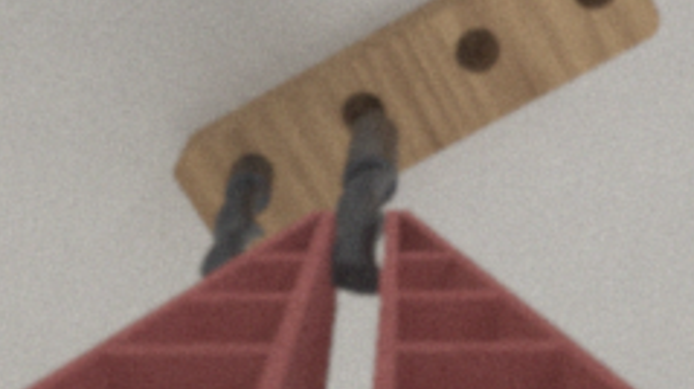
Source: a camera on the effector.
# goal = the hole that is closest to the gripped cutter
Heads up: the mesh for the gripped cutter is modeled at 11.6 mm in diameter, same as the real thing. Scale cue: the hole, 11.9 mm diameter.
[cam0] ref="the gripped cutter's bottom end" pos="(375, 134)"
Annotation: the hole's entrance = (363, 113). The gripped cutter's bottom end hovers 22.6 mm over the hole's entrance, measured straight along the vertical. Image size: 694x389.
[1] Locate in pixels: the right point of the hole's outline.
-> (386, 113)

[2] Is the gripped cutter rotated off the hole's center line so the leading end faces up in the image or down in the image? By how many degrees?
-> down, 1 deg

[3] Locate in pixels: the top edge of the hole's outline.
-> (363, 91)

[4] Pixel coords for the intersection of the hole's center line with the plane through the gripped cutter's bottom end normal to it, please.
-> (366, 135)

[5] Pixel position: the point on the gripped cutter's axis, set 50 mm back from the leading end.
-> (368, 194)

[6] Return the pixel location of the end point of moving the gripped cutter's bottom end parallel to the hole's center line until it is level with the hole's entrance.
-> (371, 113)

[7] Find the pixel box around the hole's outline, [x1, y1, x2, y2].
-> [340, 91, 386, 135]

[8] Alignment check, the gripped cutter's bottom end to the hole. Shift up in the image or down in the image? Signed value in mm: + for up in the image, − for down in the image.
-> 0

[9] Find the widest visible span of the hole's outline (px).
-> 46 px

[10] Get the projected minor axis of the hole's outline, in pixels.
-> 44 px

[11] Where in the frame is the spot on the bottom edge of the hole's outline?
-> (363, 135)

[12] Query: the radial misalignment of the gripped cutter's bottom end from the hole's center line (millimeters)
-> 2 mm
